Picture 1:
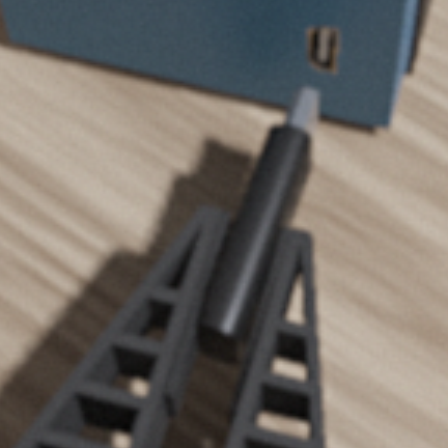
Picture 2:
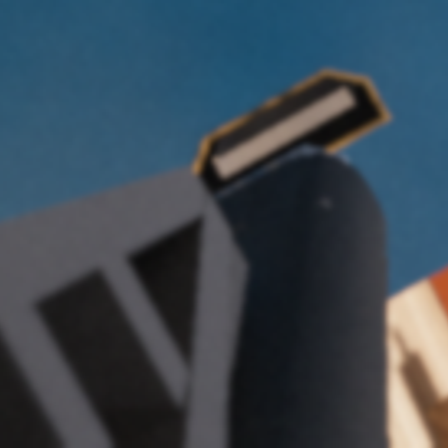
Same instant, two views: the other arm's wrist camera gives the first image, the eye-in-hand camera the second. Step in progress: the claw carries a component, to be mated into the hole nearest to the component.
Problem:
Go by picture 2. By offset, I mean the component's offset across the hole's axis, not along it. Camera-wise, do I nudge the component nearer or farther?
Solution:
nearer

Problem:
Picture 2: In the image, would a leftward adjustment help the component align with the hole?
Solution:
No
